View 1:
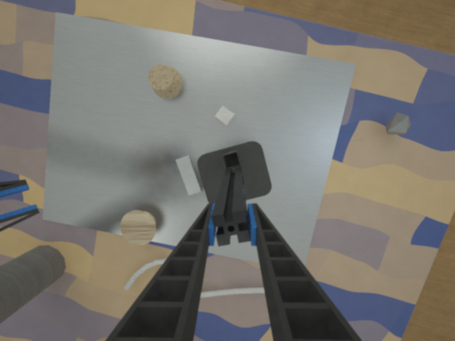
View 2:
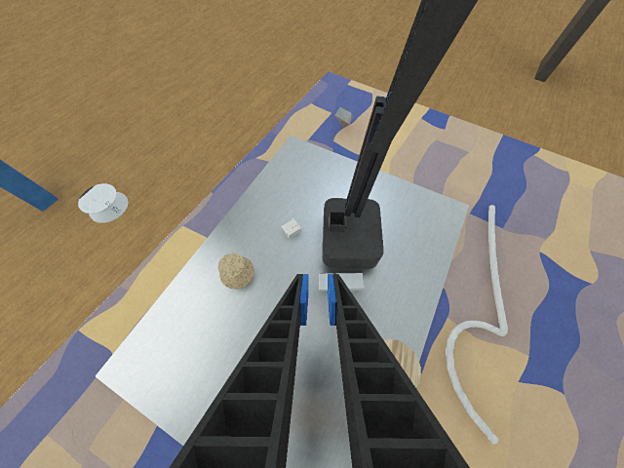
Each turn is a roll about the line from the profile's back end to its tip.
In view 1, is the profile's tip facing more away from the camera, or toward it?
away
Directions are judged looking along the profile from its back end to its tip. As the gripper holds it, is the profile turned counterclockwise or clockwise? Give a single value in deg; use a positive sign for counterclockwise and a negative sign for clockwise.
+11
